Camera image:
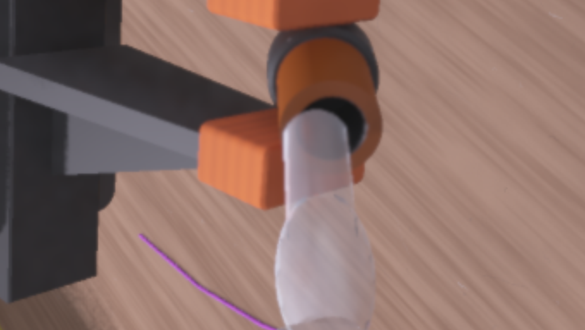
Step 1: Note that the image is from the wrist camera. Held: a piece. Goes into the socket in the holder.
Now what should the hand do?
Tilt the piece's rear end 13° toward the camera, pivoting on its tip. Move the piece 2 mm right and 1 mm away from the camera. Then guide it straight in.
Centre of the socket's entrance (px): [331, 128]
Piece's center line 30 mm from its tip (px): [328, 315]
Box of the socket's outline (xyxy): [297, 97, 365, 159]
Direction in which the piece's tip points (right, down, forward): [-0.07, -0.55, 0.83]
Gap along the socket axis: 2 mm
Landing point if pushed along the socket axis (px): [314, 127]
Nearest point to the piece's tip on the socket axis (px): [332, 135]
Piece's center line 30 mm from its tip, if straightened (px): [331, 265]
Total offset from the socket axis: 2 mm
